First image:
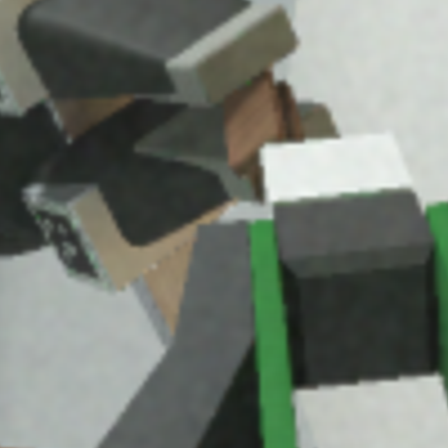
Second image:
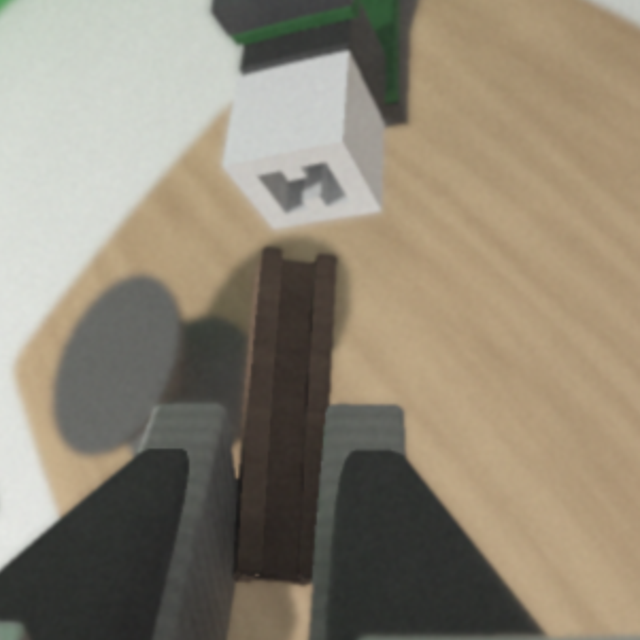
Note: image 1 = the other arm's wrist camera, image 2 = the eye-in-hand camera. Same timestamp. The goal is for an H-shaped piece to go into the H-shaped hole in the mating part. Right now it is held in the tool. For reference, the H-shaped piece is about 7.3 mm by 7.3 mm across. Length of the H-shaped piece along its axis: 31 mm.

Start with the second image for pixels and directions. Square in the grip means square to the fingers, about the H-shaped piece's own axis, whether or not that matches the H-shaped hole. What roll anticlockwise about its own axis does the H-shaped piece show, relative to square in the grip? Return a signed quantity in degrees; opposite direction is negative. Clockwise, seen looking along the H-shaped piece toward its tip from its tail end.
-14
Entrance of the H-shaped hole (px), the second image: x=304, y=189

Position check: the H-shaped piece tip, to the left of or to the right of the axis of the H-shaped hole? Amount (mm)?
0.4 mm left

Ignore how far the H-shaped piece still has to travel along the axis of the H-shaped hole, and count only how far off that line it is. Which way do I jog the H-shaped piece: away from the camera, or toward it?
away
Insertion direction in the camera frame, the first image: [0.05, 0.41, -0.91]
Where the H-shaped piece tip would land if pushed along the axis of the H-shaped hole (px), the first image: x=281, y=222

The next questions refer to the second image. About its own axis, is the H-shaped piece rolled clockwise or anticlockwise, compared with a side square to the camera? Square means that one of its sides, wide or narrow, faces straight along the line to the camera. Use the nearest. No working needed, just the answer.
Clockwise
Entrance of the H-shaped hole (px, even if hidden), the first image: x=331, y=198
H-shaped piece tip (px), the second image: x=294, y=265

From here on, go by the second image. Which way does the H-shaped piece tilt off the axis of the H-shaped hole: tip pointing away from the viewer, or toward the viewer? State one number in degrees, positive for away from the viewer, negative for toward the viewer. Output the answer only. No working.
0

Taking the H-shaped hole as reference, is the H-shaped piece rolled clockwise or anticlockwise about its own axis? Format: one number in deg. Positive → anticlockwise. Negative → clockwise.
-32

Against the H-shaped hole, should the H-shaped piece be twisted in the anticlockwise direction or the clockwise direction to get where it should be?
anticlockwise
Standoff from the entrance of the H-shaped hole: 13.8 mm
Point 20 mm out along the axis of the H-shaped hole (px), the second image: x=292, y=346
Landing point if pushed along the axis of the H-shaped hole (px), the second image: x=304, y=157
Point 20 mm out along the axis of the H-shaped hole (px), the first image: x=312, y=130
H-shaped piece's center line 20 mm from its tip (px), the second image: x=281, y=458
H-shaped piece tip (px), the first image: x=272, y=172
